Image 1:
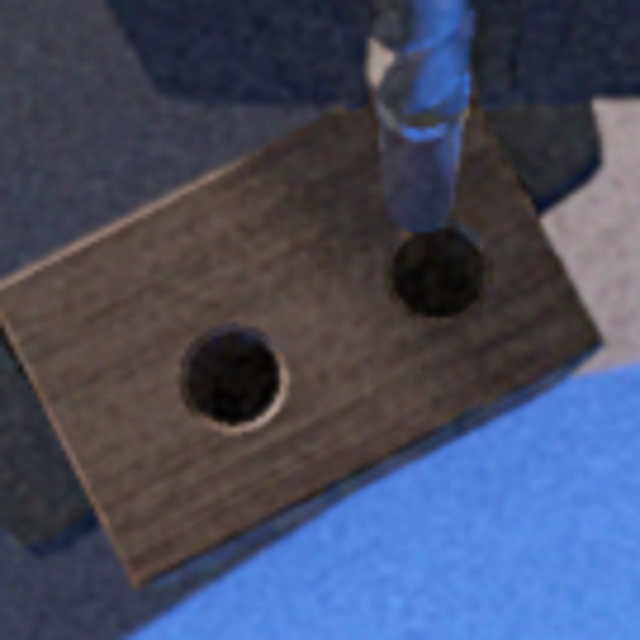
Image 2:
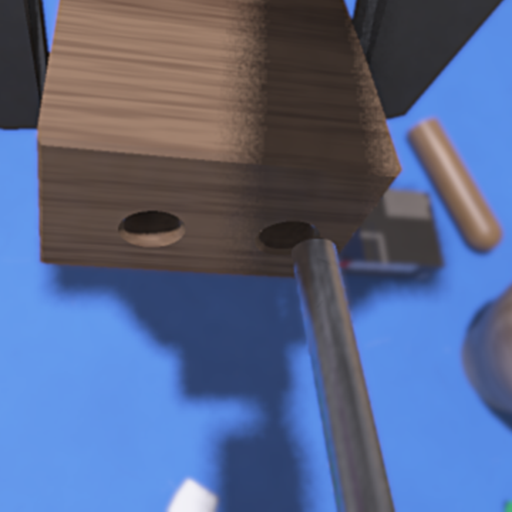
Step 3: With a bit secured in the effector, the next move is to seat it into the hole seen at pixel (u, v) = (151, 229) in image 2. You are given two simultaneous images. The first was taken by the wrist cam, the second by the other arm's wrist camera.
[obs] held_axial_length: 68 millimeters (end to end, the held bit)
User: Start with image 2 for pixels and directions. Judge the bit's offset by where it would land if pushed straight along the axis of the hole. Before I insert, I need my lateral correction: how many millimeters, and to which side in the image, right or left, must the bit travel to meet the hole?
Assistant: 17 mm, left
